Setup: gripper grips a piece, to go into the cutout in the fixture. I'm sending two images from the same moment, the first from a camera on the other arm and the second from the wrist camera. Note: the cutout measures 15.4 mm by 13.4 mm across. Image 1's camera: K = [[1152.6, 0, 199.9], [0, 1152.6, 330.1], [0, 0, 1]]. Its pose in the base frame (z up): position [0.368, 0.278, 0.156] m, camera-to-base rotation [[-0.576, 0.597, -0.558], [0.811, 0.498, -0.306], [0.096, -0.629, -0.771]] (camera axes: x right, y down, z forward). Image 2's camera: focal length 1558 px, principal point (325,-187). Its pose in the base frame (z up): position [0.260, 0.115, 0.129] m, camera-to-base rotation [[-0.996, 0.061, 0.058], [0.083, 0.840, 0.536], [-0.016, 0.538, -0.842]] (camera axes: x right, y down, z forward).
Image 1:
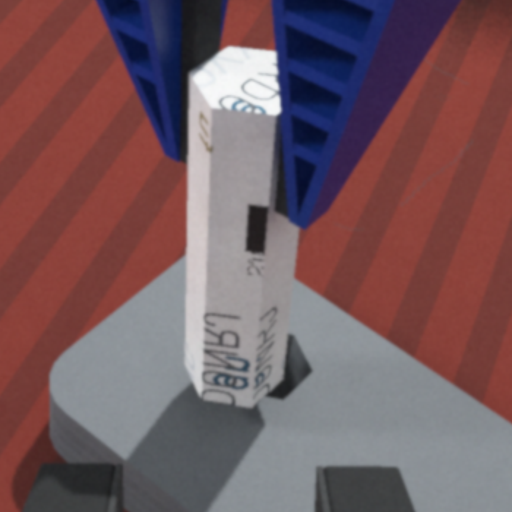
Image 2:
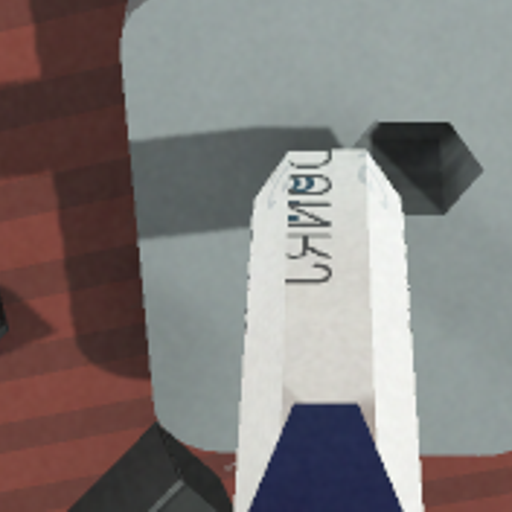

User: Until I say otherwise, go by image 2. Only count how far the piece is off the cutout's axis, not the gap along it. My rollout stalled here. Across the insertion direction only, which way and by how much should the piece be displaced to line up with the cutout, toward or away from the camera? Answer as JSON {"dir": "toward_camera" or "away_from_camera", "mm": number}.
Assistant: {"dir": "away_from_camera", "mm": 0.6}
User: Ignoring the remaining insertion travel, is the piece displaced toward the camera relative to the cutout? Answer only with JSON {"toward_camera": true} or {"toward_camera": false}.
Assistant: {"toward_camera": true}
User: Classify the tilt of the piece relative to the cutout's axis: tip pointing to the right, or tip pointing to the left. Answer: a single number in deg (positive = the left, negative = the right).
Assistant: 1
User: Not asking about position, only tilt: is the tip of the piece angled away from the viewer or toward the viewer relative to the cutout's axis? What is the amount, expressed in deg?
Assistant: away, 6°
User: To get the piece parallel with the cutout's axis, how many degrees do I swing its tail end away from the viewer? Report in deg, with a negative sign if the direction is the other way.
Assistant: 6
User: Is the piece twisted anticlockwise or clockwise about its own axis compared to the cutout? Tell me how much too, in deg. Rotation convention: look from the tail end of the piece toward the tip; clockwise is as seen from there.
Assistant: 0°
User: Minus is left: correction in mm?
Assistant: 8.4 mm
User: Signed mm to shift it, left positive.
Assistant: -8.4 mm
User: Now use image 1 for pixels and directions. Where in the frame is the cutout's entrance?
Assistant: (265,362)
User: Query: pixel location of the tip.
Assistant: (233,372)
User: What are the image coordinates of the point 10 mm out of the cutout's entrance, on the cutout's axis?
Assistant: (274,322)
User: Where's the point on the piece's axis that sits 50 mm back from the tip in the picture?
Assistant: (250,94)
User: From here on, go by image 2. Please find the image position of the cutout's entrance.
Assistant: (409,169)
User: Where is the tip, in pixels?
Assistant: (327,201)
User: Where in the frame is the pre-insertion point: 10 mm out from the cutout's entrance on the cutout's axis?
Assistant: (412,243)
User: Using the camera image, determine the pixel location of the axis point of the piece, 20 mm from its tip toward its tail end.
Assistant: (328,350)
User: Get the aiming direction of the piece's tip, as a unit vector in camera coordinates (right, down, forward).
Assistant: [0.00, -0.44, 0.90]
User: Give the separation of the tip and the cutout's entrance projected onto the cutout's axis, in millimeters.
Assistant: 4.9 mm
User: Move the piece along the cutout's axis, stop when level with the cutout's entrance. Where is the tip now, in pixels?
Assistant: (328,165)
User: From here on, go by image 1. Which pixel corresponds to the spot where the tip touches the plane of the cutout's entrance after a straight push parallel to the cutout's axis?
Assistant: (229,391)
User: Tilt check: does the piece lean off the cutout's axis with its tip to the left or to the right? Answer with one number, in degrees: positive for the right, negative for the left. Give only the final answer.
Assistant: 5
